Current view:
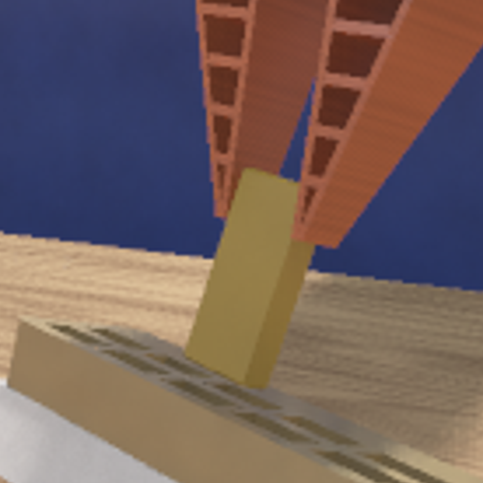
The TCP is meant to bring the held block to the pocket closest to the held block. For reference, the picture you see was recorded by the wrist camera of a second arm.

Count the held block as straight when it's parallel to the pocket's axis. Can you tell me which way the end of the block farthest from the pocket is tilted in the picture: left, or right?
Right

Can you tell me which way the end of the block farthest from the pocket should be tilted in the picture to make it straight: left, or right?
Left

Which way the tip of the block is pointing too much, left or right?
It points too much to the left.

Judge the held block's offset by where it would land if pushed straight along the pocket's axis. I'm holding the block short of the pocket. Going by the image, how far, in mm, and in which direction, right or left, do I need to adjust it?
4.4 mm, left

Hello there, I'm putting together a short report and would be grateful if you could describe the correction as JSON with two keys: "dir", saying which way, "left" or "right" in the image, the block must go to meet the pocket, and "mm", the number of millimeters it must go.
{"dir": "left", "mm": 4.4}

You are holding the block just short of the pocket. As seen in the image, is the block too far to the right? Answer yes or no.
Yes
